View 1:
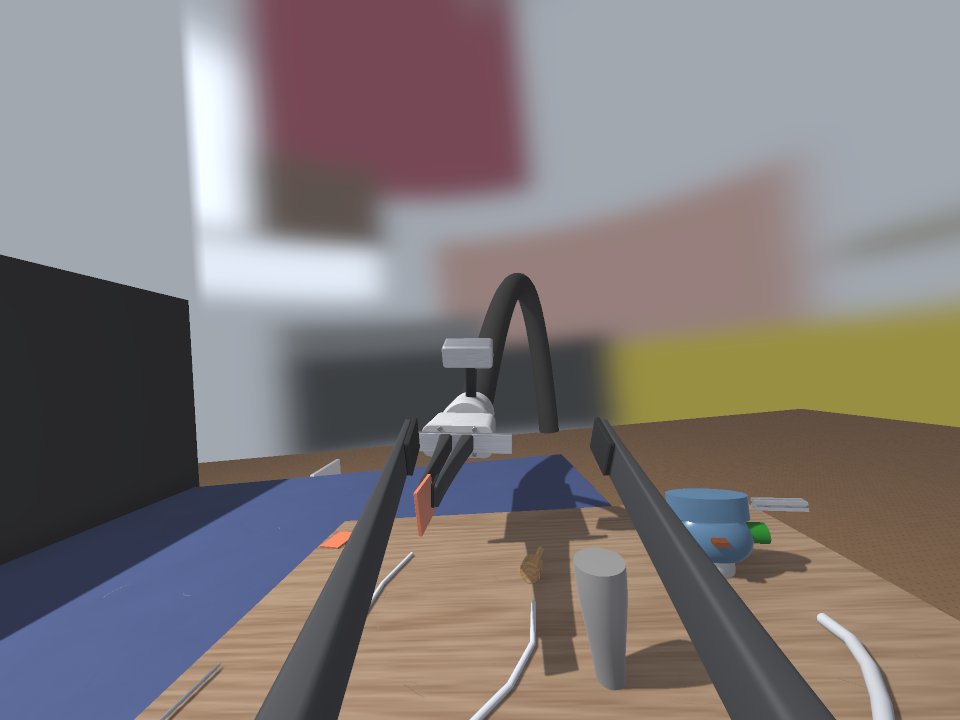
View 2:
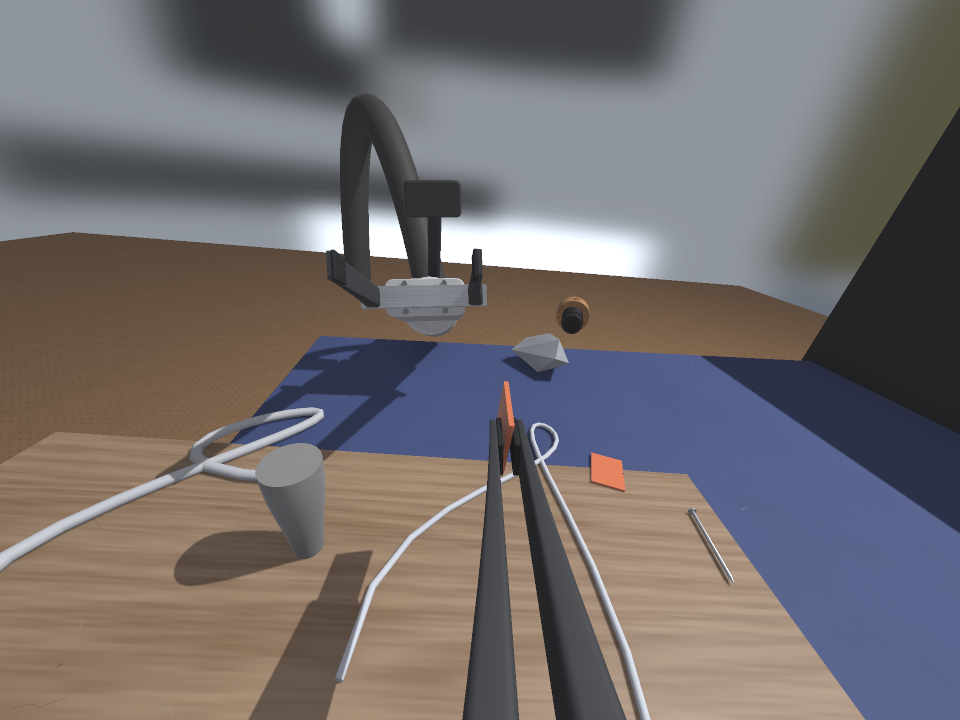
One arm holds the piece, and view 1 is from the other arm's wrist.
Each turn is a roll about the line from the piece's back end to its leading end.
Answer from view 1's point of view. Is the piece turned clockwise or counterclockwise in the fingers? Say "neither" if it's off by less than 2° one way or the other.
counterclockwise
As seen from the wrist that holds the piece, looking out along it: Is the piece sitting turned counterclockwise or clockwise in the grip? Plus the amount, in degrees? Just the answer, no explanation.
7° clockwise
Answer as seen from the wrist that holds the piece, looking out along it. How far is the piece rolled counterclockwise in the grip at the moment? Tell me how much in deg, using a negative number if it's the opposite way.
-7
